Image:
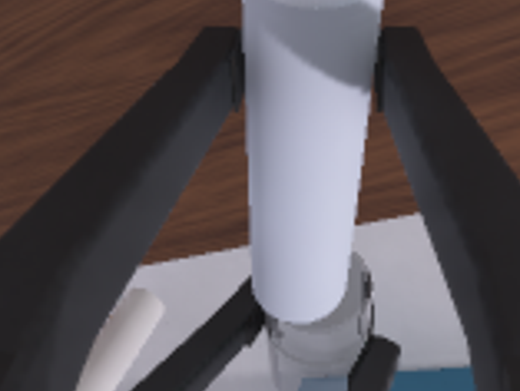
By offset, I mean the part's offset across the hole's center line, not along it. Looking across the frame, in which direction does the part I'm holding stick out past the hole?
To the left.

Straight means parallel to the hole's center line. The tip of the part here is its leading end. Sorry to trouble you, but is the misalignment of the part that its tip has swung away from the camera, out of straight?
Yes

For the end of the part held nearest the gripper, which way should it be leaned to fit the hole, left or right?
left

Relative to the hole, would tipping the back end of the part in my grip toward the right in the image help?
No

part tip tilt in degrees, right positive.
-3
